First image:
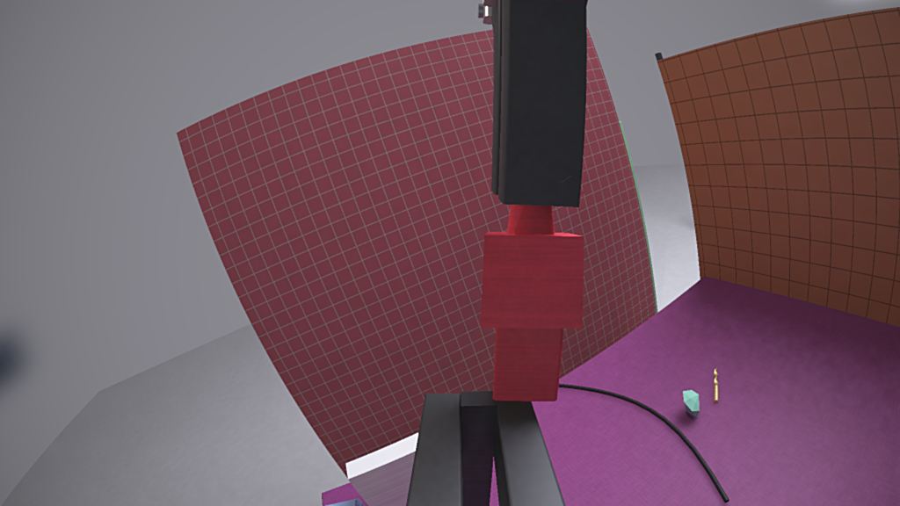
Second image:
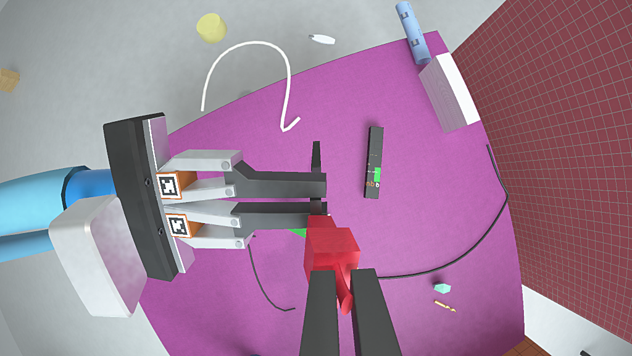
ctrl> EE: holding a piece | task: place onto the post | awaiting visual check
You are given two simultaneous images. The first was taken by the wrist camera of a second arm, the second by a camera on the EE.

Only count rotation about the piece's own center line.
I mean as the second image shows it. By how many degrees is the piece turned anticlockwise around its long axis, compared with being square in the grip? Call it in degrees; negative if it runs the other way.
-7

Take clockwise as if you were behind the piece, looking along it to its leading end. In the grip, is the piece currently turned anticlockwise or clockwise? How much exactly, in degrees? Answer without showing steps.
clockwise, 7°

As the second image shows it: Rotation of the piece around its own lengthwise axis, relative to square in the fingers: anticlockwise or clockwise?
clockwise

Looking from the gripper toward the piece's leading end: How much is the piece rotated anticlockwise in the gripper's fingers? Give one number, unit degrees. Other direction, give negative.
-7
